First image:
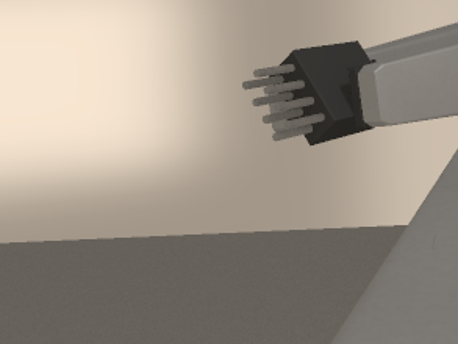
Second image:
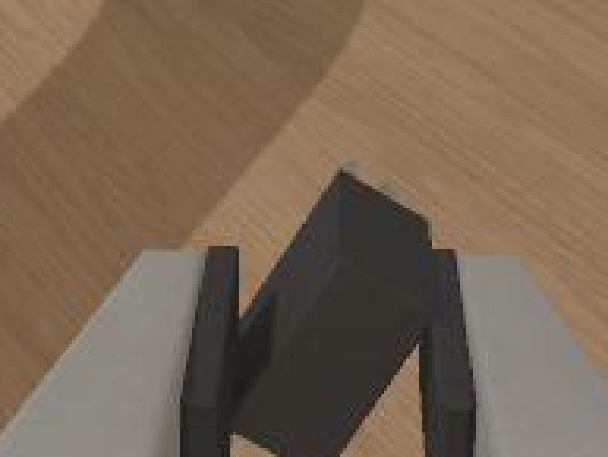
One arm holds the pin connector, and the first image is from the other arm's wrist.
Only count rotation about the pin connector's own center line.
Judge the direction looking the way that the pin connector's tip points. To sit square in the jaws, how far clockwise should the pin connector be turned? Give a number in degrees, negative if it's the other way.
-31
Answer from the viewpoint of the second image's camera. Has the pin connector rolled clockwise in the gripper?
yes
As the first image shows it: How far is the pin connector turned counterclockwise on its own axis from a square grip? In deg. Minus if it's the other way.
+31
